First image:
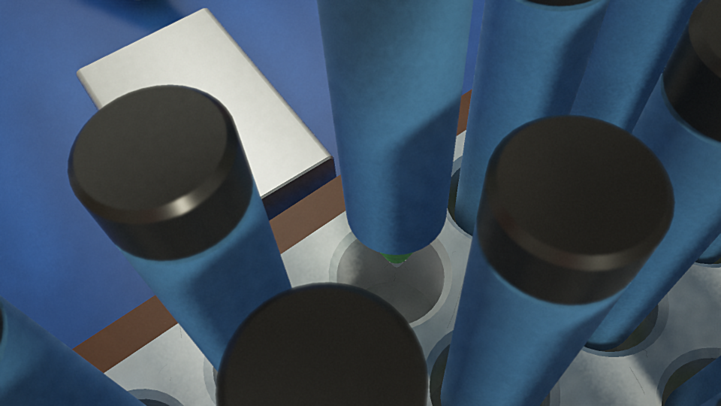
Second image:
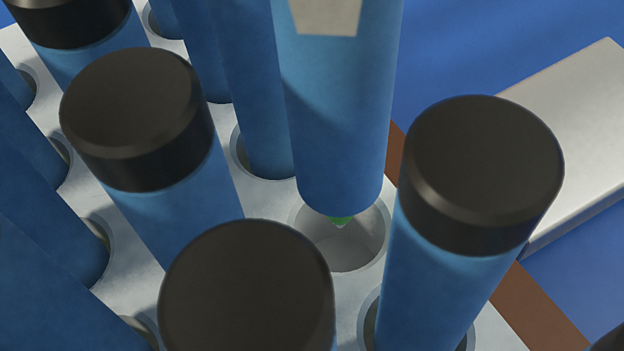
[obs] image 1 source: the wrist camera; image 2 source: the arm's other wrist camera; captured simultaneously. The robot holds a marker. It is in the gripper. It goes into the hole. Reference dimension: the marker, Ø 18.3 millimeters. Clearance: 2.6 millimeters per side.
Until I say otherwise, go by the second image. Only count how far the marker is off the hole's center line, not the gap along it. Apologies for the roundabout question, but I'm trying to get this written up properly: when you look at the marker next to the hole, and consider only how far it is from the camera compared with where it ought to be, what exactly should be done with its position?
Move it farther from the camera
